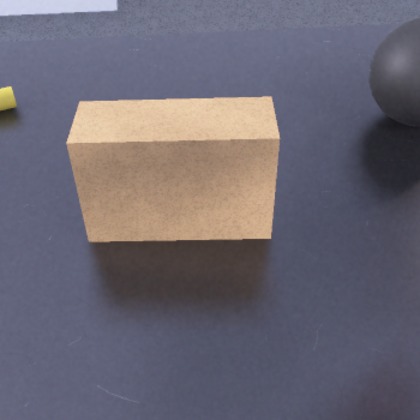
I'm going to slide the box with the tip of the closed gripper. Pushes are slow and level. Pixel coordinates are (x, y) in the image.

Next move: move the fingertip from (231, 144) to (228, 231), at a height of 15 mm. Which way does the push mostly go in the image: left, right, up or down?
down

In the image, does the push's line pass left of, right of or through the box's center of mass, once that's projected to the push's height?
Right of it

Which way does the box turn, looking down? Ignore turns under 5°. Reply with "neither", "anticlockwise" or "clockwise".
clockwise
